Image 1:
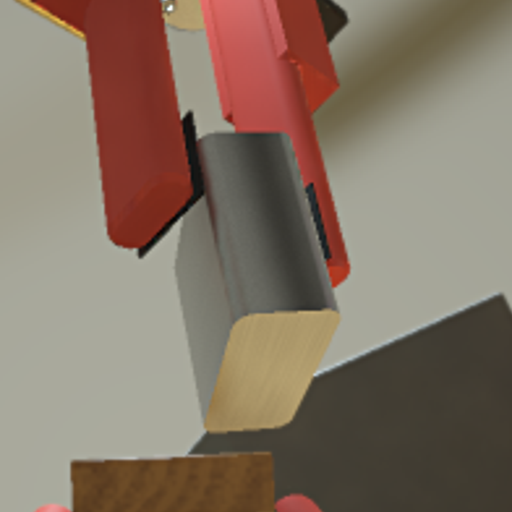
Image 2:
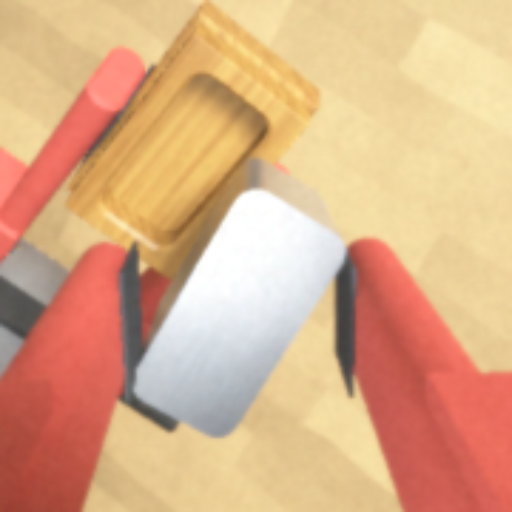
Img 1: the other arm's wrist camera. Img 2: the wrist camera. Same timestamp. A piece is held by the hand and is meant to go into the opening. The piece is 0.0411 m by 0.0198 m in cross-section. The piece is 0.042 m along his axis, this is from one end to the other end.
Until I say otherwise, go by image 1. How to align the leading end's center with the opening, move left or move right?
Left
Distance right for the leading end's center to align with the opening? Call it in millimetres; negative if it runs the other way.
-19
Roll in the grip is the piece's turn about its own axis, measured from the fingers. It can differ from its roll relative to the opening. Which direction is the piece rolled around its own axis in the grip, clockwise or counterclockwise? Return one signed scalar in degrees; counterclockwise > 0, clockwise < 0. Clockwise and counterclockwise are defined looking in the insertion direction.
-32
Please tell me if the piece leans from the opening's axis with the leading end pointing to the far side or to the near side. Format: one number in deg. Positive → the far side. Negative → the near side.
-15
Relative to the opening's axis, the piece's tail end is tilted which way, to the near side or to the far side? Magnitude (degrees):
15 degrees to the far side
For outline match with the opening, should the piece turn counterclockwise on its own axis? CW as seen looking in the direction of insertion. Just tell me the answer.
No
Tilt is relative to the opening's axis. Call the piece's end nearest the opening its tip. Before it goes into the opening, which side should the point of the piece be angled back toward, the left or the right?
It should be angled back toward the left.
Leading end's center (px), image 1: (265, 378)
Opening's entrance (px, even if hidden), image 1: (172, 483)
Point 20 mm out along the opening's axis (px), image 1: (168, 382)
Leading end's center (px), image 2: (239, 257)
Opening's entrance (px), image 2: (181, 167)
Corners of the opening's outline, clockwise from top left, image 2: (199, 69), (275, 128), (165, 254), (94, 204)
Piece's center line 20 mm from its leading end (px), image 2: (238, 282)
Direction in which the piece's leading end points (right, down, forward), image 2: [0.02, -0.24, 0.97]
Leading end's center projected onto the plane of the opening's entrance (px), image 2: (247, 214)
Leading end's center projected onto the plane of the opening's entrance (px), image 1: (271, 479)
